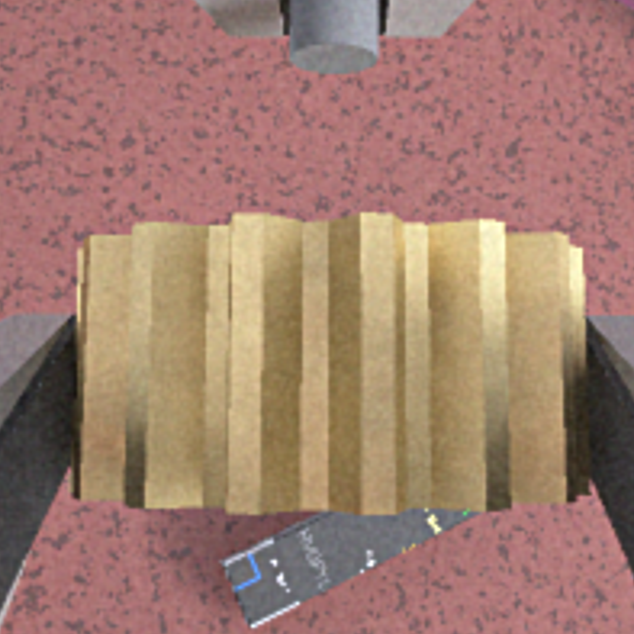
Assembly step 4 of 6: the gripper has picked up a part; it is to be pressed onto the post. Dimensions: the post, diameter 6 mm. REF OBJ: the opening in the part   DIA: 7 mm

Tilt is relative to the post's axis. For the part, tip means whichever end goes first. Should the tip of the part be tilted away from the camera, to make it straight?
Yes
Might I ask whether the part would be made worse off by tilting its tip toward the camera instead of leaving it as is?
Yes
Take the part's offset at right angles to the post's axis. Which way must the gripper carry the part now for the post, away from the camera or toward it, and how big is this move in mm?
Toward the camera, 9.1 mm.
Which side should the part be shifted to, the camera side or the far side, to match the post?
The camera side, 9.1 mm.
